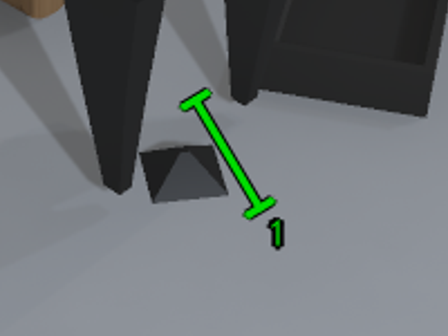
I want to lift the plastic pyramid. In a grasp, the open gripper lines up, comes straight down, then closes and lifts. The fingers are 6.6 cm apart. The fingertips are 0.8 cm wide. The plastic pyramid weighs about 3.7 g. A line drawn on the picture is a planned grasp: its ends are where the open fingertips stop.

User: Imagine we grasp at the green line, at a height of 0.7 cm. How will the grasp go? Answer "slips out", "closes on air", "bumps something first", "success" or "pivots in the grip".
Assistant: closes on air
